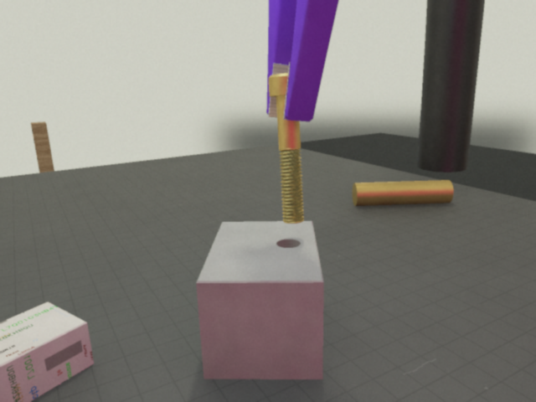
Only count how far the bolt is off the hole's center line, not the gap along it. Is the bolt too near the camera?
No

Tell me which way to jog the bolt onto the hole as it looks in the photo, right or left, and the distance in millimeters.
Left, 2.9 millimeters

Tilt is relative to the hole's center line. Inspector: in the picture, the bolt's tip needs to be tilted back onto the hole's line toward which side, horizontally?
Left

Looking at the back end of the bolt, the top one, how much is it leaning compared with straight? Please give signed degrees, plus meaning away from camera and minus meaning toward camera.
+5°

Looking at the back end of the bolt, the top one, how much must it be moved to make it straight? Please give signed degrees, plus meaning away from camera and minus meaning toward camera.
-5°

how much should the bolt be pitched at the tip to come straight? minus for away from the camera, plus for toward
-5°
